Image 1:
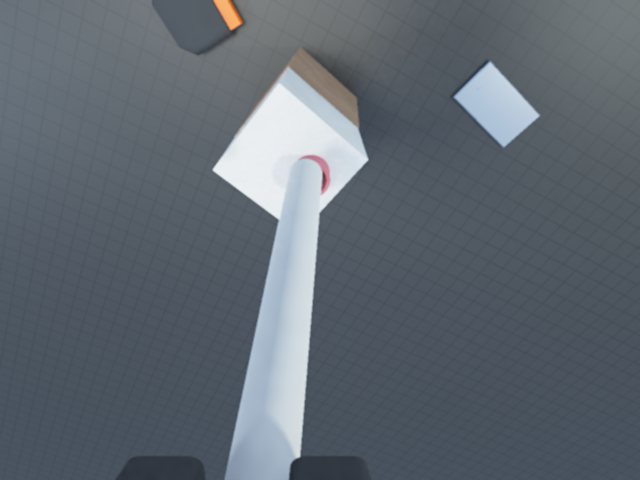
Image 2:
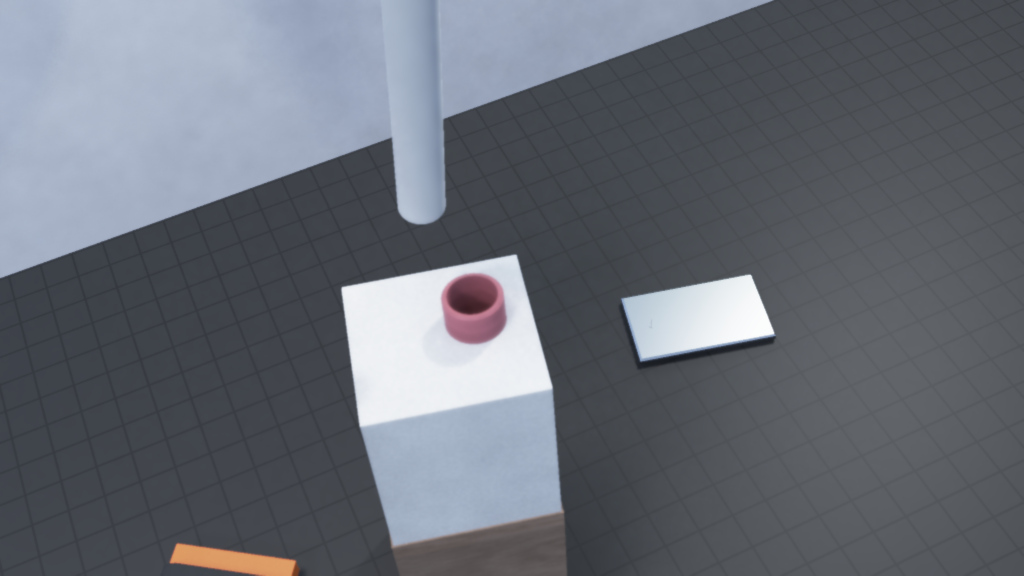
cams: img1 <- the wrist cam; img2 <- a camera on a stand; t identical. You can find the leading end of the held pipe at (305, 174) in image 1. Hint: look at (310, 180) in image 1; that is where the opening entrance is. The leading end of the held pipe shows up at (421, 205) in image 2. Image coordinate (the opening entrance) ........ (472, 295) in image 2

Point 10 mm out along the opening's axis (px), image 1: (310, 191)
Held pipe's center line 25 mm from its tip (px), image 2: (416, 120)
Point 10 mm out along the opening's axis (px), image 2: (467, 262)
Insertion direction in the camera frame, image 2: [0.07, 0.67, 0.74]
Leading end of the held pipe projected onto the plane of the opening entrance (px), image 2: (434, 277)
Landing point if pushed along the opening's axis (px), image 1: (307, 152)
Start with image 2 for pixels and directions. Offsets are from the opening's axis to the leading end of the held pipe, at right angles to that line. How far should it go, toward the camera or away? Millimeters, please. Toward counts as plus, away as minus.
+6.5 mm
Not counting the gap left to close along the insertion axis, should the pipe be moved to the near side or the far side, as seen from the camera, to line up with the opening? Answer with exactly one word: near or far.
near
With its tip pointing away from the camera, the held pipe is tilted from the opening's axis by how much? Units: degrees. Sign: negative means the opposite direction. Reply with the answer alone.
8.2
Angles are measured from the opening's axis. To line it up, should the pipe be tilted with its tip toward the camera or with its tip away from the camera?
Tilt it 8.2° with its tip toward the camera.
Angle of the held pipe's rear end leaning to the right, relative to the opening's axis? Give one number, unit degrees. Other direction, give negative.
4.3
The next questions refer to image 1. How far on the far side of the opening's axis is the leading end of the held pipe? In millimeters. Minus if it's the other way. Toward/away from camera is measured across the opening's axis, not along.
-9.6
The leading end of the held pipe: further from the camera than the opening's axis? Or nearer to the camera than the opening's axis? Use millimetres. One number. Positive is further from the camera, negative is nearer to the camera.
-9.6
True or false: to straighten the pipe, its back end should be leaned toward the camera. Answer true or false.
true
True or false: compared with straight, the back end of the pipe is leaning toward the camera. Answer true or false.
false
